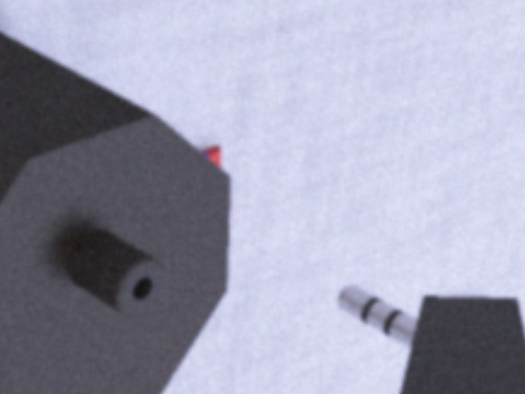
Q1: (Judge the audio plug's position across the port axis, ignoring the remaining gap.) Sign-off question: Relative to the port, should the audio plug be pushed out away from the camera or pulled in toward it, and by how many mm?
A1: Out away from the camera, 11.1 mm

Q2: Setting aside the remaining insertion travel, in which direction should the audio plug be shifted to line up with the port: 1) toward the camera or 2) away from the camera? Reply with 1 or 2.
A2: 2

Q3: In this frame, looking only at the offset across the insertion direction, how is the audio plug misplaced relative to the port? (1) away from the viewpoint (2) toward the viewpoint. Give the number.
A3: 2

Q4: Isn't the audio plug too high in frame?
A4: Yes
